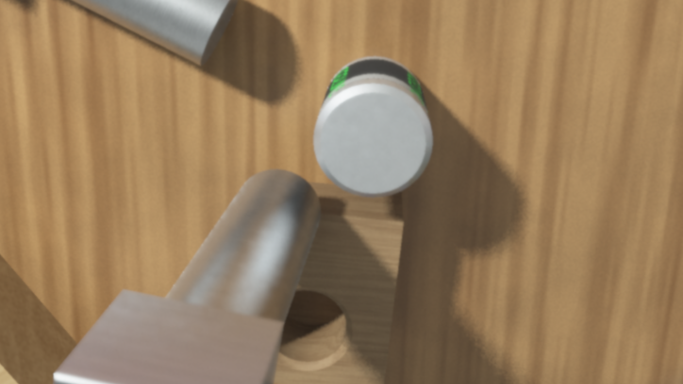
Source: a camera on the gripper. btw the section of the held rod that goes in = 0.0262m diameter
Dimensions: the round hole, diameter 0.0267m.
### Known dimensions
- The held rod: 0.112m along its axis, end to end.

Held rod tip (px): (278, 209)
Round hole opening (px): (305, 330)
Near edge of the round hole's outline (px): (315, 294)
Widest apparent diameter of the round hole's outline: 82 px
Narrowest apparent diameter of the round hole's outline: 72 px
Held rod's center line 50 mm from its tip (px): (238, 288)
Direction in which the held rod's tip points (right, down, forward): [0.08, -0.27, 0.96]
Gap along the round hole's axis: 3.3 mm
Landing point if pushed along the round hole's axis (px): (279, 205)
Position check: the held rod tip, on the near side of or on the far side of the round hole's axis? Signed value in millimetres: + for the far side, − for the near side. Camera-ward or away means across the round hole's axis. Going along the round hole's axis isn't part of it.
-40.3
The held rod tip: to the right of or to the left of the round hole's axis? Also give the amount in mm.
Left, 17.7 mm
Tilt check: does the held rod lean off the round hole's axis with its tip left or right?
Right
